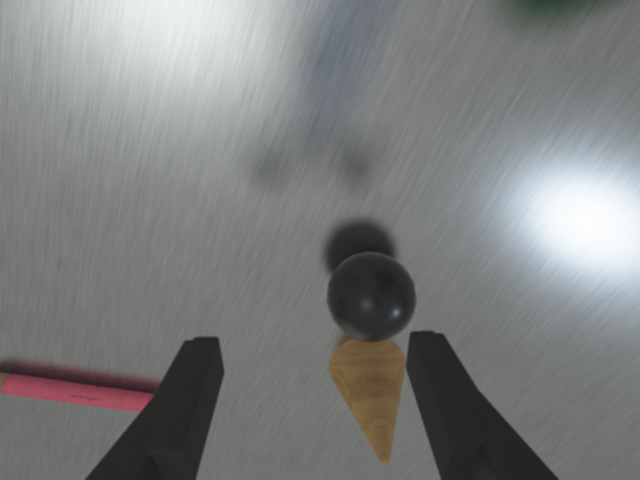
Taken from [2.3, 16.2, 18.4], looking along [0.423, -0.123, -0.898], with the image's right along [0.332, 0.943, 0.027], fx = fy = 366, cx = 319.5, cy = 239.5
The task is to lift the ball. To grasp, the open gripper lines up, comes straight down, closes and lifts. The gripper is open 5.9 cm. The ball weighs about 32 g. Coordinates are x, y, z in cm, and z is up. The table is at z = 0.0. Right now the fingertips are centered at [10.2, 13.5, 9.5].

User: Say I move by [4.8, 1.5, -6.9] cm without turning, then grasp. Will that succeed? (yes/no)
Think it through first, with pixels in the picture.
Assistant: Open fingertips: [313, 318] and [423, 315]
Their height above the table: 2.6 cm
Way in: clear.
The fingers overlap it by 2.0 cm from their tips.
Width at the pads: 4.4 cm
Once gripped, the pads press on it about 15° from head-on.
Weight: about 32 g
Center of mass: [370, 296], 1.2 cm horizontally from the middle of where it's gripped
The pads can hold that.
Answer: yes

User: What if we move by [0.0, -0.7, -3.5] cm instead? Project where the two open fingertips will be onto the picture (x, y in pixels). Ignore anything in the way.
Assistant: [226, 296] and [371, 293]
